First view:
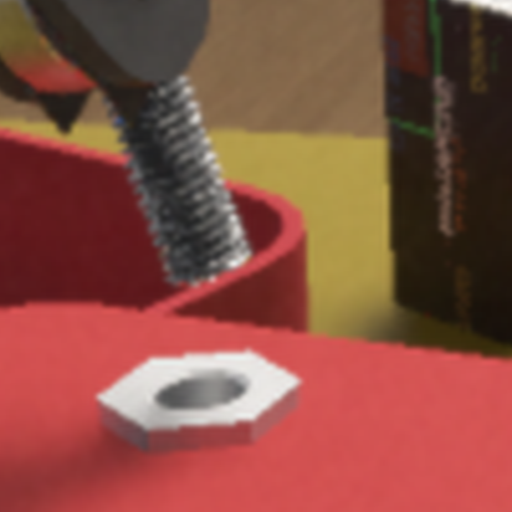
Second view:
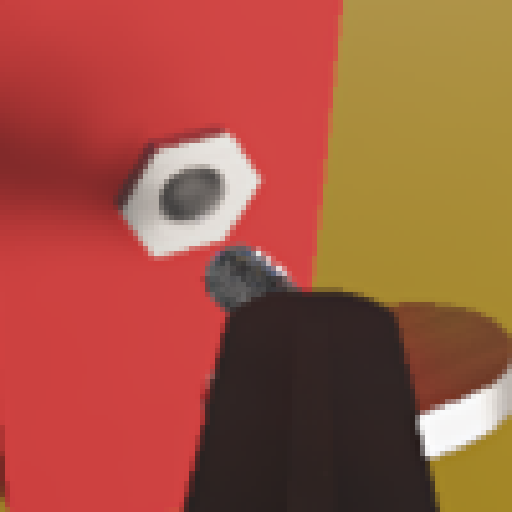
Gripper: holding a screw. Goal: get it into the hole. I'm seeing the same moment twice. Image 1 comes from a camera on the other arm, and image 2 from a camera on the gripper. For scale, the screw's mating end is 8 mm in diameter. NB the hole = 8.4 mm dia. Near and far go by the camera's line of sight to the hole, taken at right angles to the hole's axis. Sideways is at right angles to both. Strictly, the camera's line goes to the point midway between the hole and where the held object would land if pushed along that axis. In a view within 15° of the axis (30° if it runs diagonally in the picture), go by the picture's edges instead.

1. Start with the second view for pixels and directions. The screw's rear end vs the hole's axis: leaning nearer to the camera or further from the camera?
nearer
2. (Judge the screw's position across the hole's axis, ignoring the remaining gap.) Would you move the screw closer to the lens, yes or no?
Yes
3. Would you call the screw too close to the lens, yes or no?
No
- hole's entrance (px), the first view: (199, 389)
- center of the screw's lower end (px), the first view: (211, 269)
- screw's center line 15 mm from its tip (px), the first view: (156, 121)
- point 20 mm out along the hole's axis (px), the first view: (187, 191)
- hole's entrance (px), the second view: (191, 196)
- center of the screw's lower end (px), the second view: (233, 274)
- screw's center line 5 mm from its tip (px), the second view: (251, 290)
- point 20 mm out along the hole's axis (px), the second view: (264, 300)
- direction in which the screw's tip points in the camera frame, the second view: [-0.46, -0.21, 0.86]
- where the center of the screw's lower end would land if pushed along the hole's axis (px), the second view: (189, 210)
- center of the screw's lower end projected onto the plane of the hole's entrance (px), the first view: (218, 392)
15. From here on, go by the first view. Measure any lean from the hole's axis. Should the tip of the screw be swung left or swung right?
It should be swung left.
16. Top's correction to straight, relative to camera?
8° toward the camera.
